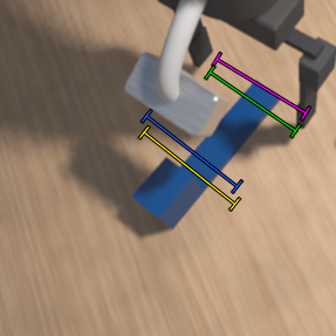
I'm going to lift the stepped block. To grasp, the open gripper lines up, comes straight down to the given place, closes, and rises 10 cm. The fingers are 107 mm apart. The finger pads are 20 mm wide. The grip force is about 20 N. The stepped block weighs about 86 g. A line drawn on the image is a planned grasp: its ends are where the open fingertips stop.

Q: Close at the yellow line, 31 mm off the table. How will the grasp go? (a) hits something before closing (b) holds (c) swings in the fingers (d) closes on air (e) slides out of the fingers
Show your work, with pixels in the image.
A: Open fingertips: [144, 132] and [234, 204]
Way in: clear.
The fingers overlap it by 16 mm from their tips.
Width at the pads: 29 mm
Once gripped, the pads press on it head-on.
Weight: about 86 g
Center of mass: [192, 171], 8 mm horizontally from the middle of where it's gripped
The pads can hold that.
Answer: b
